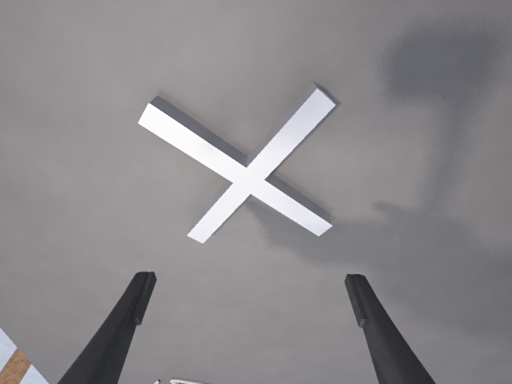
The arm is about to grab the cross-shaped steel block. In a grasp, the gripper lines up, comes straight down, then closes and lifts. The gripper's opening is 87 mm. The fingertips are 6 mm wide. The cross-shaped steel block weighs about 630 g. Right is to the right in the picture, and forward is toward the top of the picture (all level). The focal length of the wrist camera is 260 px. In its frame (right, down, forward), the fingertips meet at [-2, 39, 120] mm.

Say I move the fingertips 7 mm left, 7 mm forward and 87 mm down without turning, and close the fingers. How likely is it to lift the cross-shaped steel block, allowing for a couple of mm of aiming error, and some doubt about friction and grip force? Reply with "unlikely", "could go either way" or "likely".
could go either way

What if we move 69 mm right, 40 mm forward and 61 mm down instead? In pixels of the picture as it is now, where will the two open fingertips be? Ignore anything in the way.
[296, 137] and [451, 140]

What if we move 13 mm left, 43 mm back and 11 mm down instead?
[155, 305] and [303, 306]
